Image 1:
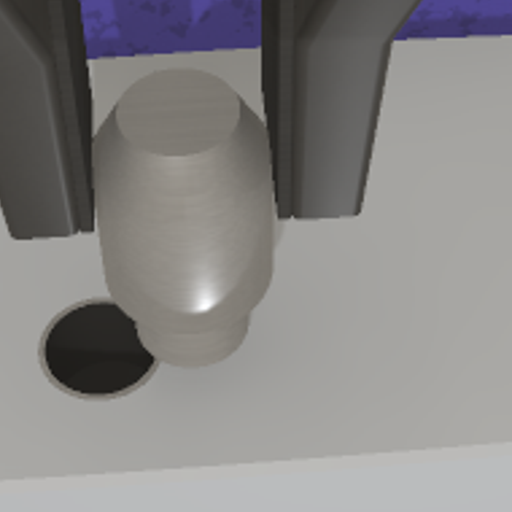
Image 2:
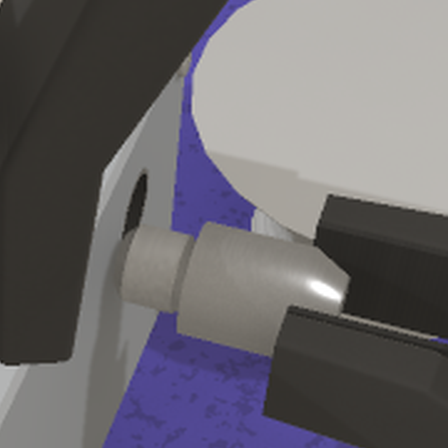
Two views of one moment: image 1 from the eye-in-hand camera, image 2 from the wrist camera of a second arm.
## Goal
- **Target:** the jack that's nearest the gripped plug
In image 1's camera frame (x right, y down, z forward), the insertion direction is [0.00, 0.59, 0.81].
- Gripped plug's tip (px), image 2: (121, 259)
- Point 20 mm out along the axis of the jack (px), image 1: (85, 253)
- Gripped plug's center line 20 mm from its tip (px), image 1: (186, 235)
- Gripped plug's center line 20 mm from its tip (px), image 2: (224, 285)
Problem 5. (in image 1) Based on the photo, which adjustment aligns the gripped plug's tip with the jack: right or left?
Left
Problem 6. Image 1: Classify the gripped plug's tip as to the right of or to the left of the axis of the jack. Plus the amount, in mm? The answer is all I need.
12.5 mm right
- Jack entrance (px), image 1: (100, 347)
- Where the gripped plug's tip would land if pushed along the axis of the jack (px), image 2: (114, 257)
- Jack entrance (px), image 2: (135, 211)
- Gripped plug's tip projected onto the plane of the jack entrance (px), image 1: (193, 337)
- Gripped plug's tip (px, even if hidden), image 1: (193, 331)
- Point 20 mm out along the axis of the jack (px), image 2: (235, 235)
